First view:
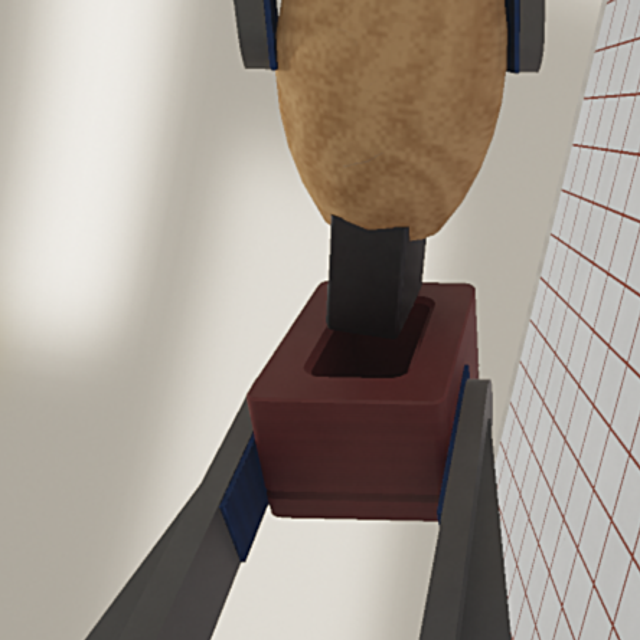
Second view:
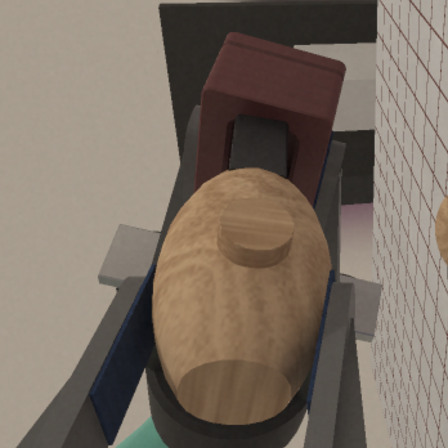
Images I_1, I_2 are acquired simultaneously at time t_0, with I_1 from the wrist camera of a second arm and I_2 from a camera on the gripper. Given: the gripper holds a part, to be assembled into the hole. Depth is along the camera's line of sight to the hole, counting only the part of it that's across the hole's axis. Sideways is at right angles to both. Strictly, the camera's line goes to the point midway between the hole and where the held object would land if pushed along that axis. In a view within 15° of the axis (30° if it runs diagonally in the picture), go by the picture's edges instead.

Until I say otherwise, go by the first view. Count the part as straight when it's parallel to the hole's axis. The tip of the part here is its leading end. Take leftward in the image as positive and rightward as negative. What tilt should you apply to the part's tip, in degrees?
-9°
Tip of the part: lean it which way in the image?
Right
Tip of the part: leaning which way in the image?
Left
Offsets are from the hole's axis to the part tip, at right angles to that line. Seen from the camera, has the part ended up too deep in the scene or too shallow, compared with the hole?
Too deep
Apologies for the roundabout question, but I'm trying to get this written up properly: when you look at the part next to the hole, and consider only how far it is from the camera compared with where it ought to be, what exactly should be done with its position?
Move it closer to the camera
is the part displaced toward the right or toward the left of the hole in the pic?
toward the right
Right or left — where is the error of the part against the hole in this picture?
Right
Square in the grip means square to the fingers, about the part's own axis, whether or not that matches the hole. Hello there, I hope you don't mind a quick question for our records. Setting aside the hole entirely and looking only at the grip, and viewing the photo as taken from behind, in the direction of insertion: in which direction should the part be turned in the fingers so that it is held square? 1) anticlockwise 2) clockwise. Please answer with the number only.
1
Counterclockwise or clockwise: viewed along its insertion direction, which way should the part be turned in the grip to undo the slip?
It should be turned counterclockwise in the grip.
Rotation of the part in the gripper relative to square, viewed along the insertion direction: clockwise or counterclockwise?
Clockwise
